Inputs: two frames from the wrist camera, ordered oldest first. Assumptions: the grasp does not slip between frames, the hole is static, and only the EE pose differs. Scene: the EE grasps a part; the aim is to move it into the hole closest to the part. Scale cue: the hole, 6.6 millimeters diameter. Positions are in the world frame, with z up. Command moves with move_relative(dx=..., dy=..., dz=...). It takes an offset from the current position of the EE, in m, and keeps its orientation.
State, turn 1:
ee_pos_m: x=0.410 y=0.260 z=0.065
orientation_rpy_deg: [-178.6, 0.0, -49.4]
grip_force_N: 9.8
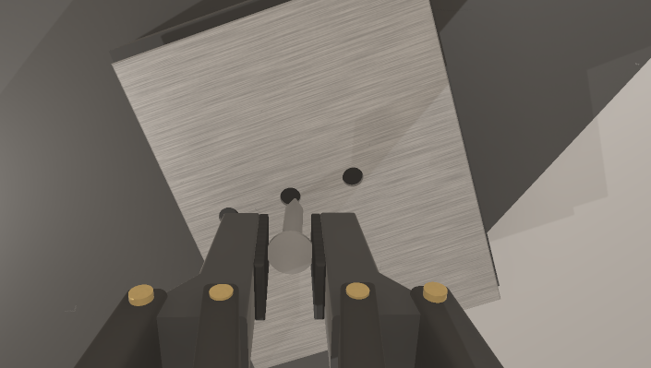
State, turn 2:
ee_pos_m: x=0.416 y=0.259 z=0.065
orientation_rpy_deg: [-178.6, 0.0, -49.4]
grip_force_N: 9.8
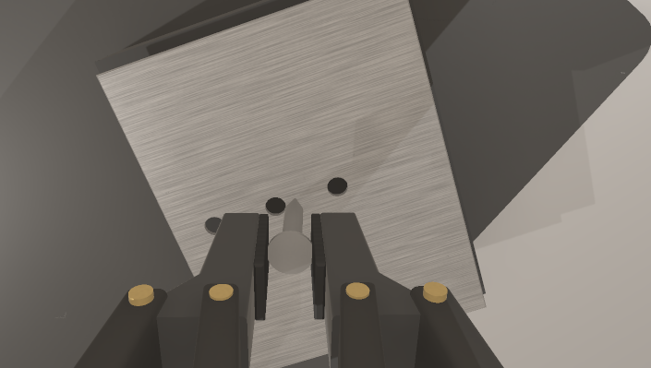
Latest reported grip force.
9.8 N
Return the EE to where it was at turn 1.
move_relative(dx=-0.006, dy=0.001, dz=0.000)
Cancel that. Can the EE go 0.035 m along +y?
move_relative(dx=0.000, dy=0.035, dz=0.000)
